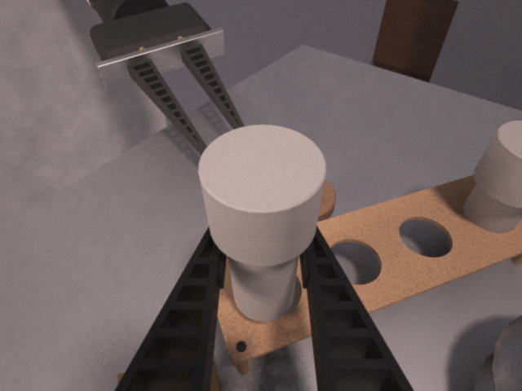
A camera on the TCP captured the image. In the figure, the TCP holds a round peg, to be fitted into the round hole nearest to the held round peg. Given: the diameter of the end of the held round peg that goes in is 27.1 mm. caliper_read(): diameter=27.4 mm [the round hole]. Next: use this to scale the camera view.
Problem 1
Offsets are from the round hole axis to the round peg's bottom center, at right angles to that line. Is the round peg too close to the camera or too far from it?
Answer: Too close
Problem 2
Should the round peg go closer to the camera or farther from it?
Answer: Farther
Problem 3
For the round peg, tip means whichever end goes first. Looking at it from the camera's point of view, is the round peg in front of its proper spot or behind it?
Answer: front
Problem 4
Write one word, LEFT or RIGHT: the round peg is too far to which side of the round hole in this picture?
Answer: LEFT
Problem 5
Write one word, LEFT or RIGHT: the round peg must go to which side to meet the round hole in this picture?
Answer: RIGHT
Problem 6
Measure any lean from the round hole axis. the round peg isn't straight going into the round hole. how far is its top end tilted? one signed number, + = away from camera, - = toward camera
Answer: -2.0°
